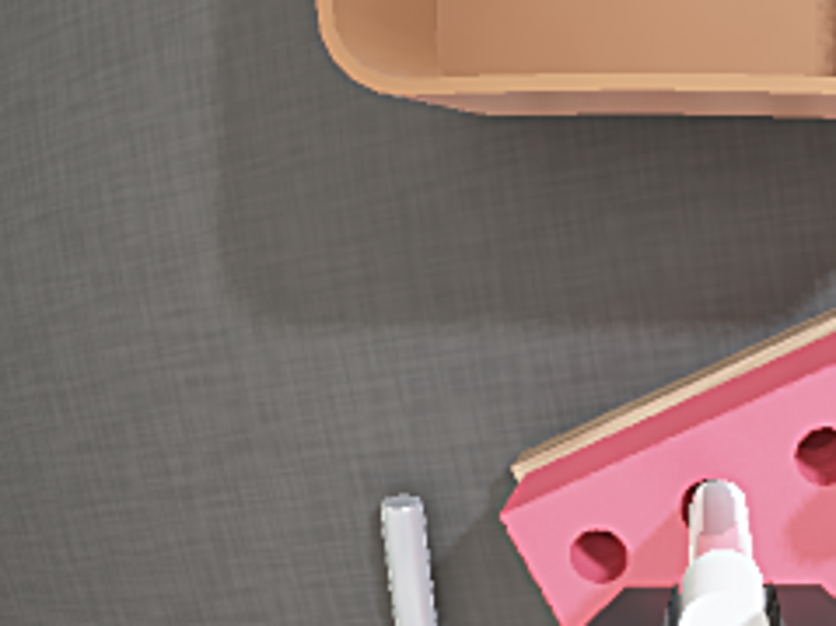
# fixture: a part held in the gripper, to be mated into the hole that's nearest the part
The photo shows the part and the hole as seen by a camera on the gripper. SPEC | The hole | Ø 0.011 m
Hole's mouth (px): (710, 508)
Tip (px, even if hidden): (718, 503)
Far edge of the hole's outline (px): (709, 536)
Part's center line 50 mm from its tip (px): (723, 620)
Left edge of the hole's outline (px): (679, 507)
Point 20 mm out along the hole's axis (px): (708, 549)
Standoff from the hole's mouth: 0.3 mm
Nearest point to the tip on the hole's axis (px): (710, 508)
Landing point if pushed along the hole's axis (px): (718, 503)
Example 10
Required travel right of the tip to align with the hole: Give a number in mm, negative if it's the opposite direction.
-1.5
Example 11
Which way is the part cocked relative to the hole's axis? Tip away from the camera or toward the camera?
Away
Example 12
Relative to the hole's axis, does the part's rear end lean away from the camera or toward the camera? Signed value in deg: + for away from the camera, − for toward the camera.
-1.5
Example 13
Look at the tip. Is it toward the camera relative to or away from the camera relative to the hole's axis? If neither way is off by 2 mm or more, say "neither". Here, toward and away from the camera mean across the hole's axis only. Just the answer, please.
neither
